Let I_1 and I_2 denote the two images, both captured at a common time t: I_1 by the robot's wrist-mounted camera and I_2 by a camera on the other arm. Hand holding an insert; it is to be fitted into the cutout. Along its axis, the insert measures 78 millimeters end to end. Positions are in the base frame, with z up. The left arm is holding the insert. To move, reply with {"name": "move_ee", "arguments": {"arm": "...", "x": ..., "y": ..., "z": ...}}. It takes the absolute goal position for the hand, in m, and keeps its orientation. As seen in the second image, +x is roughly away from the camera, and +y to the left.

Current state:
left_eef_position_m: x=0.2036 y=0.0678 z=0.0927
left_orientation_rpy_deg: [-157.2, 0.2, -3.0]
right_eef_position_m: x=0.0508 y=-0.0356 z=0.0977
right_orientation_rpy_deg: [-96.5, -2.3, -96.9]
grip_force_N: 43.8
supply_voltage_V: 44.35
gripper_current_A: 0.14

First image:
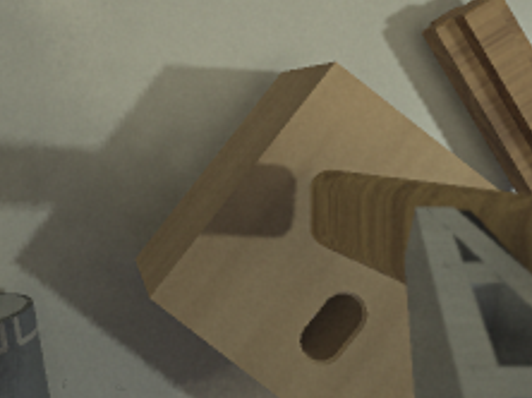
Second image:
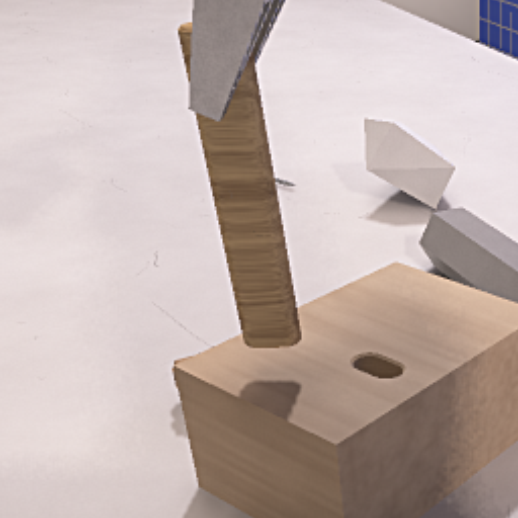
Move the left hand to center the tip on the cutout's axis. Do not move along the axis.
{"name": "move_ee", "arguments": {"arm": "left", "x": 0.2064, "y": 0.0418, "z": 0.0927}}
